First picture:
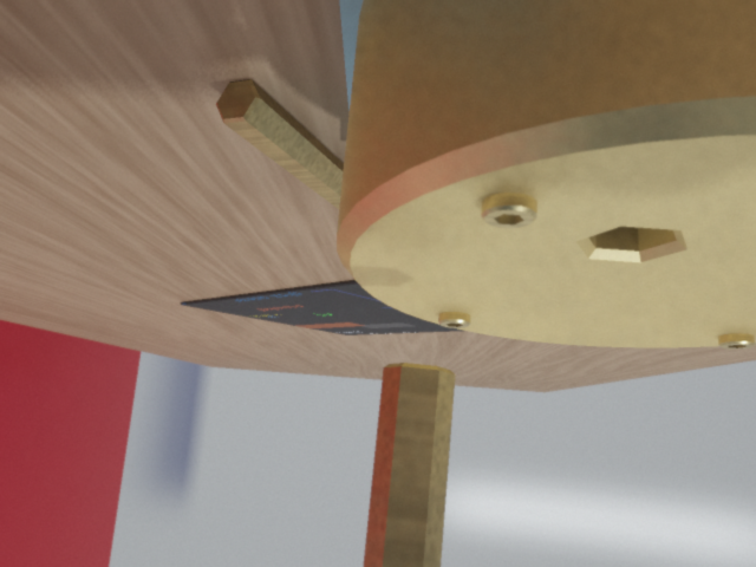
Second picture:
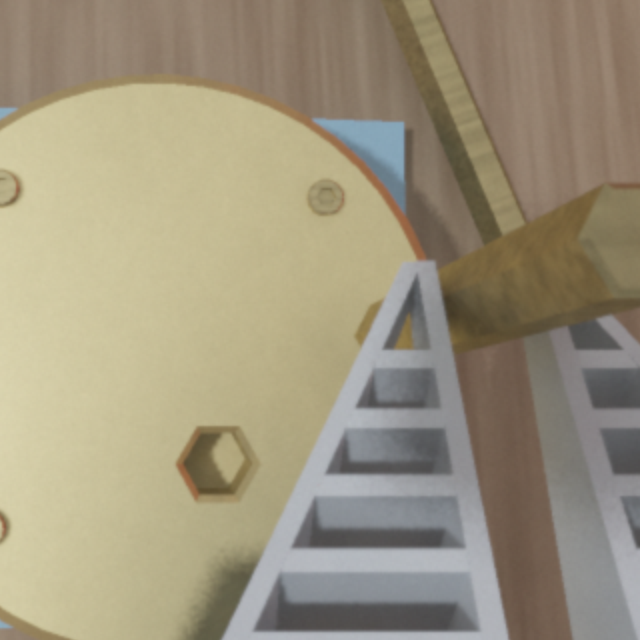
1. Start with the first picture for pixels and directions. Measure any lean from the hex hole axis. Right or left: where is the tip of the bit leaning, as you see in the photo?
right
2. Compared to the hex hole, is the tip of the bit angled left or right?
Right.
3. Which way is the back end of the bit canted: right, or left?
It's canted left.
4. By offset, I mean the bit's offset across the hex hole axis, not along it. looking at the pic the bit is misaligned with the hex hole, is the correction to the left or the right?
to the right
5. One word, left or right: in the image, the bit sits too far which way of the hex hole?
left
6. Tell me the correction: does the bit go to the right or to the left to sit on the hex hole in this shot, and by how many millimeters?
To the right, 21.7 millimeters
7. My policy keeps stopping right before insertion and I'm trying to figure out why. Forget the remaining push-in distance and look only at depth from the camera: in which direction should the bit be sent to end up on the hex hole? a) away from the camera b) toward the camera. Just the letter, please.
b
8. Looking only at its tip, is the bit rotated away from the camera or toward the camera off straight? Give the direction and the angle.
Toward the camera, 3°
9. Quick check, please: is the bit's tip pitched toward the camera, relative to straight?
Yes
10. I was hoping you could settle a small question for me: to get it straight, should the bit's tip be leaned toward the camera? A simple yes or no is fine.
No
